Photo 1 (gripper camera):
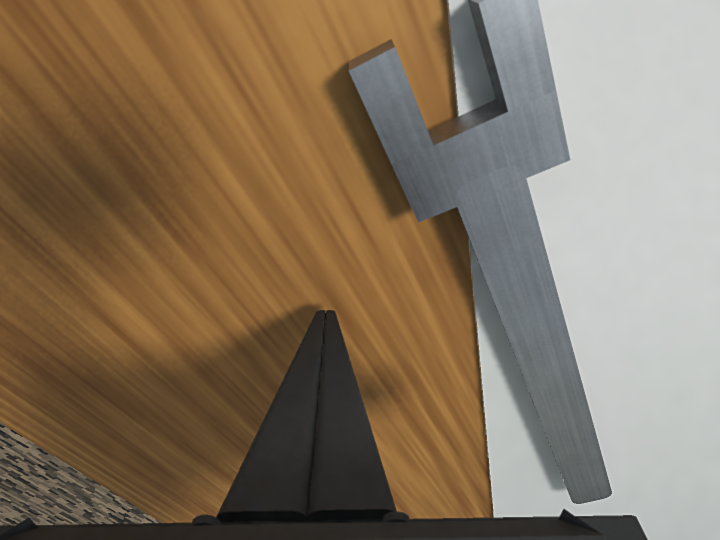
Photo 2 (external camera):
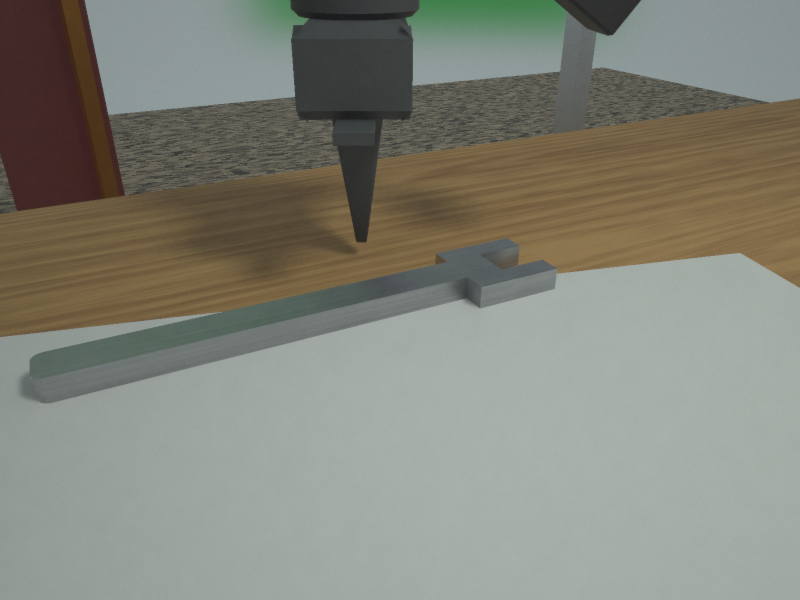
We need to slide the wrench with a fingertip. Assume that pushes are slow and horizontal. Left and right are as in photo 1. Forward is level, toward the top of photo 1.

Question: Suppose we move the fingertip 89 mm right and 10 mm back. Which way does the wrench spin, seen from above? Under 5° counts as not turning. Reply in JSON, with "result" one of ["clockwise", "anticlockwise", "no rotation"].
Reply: {"result": "no rotation"}
